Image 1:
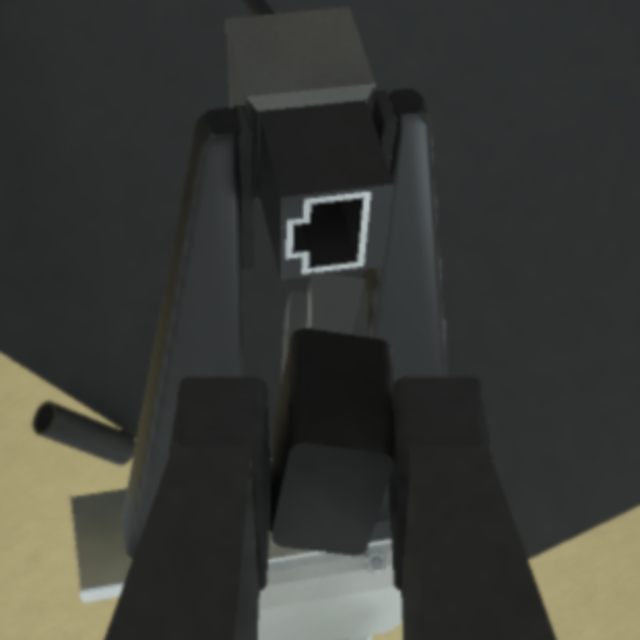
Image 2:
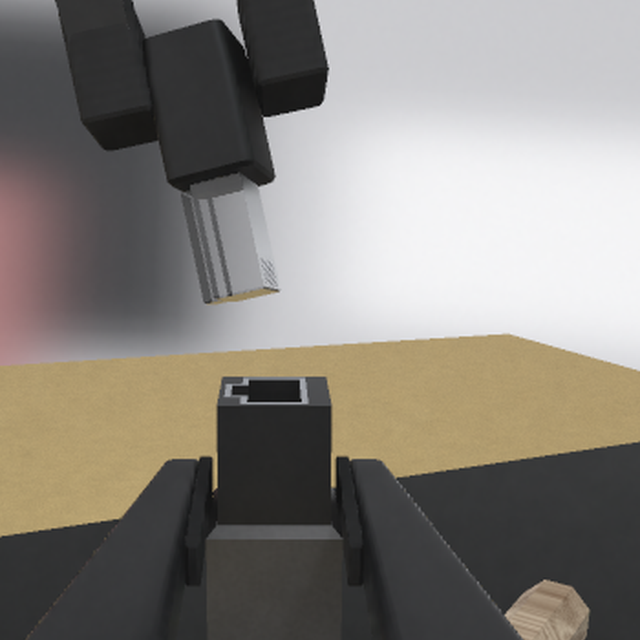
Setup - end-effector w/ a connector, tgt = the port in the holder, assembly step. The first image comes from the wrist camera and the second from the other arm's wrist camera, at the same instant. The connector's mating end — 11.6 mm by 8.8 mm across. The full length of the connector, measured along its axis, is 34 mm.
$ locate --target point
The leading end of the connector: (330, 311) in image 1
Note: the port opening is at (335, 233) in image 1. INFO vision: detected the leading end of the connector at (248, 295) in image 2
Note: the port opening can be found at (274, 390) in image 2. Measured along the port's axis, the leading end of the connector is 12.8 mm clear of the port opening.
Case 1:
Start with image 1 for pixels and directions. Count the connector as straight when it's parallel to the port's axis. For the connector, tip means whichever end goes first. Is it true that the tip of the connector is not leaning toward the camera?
Yes

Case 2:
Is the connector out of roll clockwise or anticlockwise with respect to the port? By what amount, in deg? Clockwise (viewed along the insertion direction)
clockwise, 9 deg

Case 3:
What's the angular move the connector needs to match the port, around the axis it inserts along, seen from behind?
9 degrees counterclockwise

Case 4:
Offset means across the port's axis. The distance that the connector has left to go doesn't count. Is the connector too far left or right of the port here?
left

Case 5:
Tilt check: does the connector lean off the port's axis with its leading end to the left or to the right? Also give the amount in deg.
right, 9 deg

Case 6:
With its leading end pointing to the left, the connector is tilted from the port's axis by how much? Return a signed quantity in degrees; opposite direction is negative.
-9
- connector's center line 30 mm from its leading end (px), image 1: (330, 477)
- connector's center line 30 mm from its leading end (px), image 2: (200, 72)
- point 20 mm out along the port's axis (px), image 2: (274, 240)
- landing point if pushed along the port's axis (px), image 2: (249, 390)
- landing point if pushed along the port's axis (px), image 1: (310, 237)

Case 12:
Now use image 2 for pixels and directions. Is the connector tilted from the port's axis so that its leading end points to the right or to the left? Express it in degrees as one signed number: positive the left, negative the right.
-12
